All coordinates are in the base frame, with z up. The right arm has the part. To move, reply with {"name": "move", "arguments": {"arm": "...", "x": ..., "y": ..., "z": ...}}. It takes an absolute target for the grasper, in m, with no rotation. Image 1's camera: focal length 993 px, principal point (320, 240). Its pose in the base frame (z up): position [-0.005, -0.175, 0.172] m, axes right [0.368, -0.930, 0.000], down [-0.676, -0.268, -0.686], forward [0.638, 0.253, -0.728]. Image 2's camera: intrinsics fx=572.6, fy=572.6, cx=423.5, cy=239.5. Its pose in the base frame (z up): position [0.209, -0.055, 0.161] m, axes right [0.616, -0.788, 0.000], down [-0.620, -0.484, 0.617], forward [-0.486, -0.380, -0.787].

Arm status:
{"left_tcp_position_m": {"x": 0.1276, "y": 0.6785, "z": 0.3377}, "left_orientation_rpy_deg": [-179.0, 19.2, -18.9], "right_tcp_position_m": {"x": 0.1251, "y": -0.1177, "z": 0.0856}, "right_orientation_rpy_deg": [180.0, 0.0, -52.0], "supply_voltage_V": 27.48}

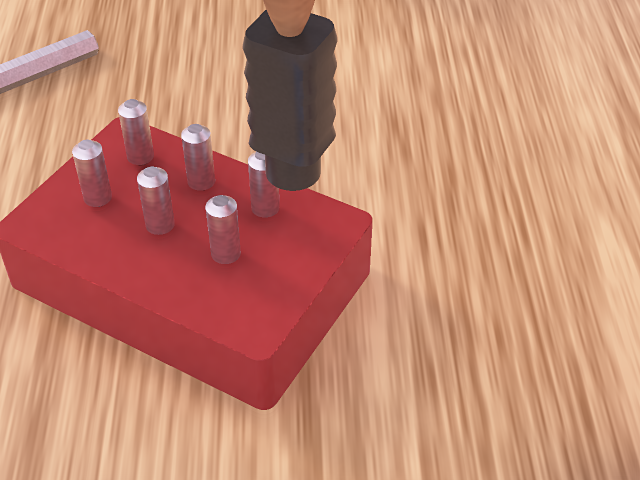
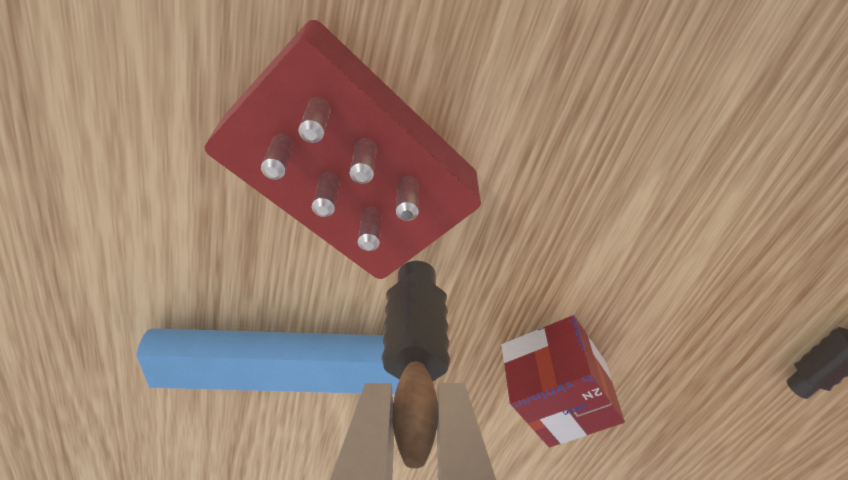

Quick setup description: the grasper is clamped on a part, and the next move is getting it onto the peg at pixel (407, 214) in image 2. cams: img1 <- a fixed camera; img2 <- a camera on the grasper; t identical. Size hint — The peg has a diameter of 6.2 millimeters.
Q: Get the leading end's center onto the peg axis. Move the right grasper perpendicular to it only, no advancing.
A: {"name": "move", "arguments": {"arm": "right", "x": 0.1353, "y": -0.1064, "z": 0.0856}}
